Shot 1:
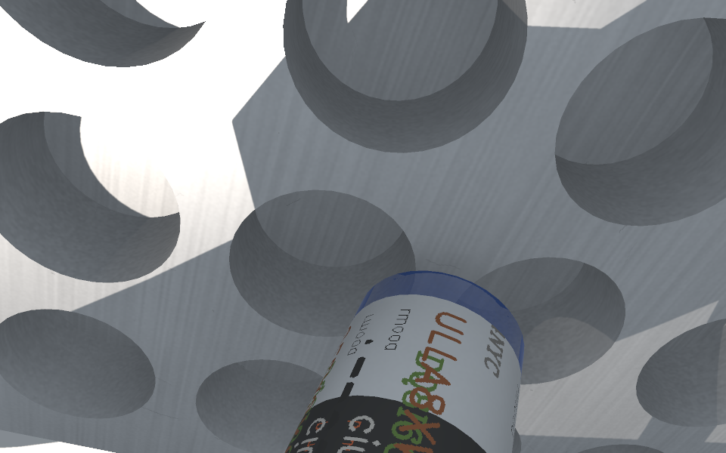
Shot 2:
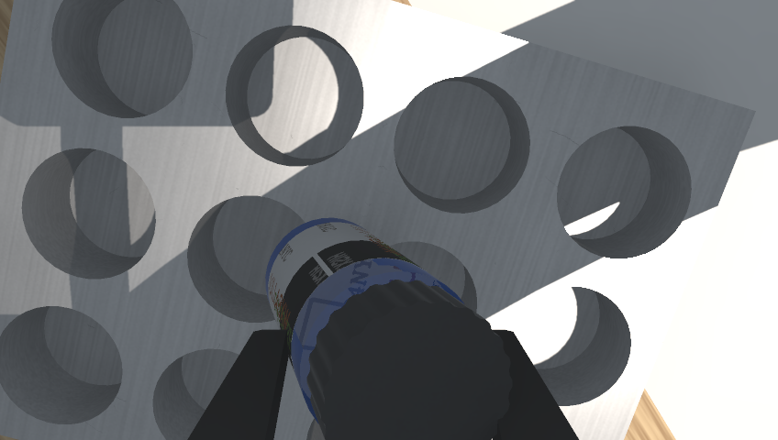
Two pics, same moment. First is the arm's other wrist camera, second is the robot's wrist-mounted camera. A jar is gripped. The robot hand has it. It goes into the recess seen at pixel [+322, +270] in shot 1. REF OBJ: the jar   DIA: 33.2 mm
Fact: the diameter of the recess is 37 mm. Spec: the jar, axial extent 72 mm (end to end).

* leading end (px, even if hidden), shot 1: (439, 331)
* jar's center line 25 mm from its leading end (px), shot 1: (407, 434)
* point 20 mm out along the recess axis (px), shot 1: (312, 344)
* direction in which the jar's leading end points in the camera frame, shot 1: [0.32, -0.53, 0.78]
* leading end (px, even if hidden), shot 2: (326, 276)
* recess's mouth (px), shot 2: (412, 304)
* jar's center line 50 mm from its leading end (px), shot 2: (379, 345)
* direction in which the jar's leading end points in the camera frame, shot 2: [-0.30, -0.16, 0.94]
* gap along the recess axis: 5 mm
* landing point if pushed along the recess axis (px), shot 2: (328, 270)
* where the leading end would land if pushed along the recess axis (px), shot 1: (437, 312)
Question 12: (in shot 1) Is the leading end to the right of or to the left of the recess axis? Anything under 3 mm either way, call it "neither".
right
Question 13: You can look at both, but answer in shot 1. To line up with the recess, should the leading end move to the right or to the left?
left
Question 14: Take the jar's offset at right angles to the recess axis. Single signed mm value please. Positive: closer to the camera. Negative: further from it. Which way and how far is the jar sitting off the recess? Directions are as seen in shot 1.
-11
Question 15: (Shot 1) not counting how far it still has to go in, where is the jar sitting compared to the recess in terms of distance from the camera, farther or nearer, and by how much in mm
farther, 11 mm
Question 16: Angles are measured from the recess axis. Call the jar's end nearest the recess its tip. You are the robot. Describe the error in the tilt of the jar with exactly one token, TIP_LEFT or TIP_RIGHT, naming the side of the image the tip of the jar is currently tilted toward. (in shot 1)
TIP_RIGHT
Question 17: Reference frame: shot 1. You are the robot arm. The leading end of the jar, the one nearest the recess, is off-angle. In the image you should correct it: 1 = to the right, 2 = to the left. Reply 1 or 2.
2
